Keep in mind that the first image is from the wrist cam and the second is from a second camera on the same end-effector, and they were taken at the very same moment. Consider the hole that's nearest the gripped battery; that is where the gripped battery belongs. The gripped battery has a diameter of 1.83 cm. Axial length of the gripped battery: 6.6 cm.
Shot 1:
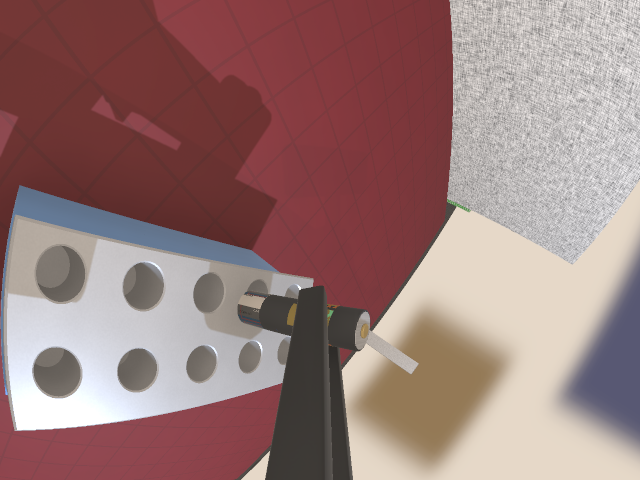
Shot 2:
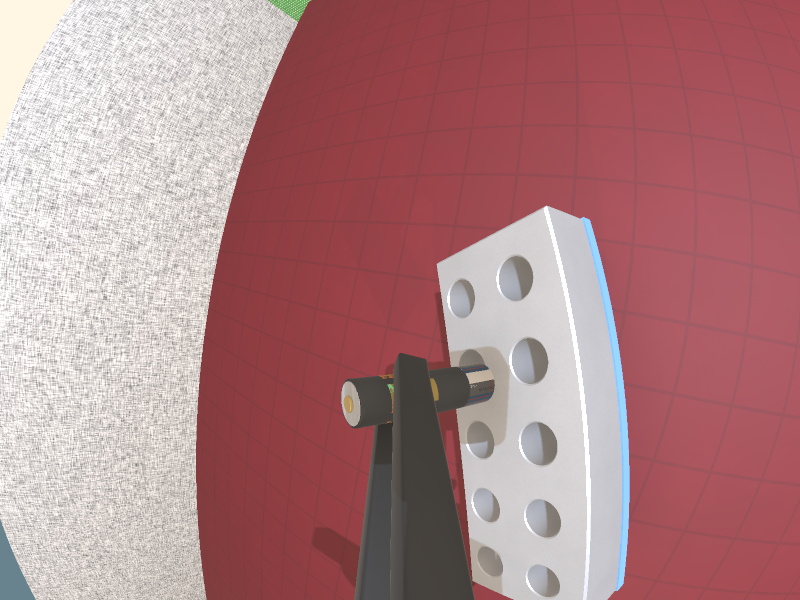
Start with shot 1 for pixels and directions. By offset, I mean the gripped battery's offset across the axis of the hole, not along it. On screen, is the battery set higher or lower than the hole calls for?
lower
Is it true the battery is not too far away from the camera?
Yes
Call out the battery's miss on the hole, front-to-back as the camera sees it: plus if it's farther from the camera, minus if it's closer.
-6.0 mm
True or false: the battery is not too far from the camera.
True
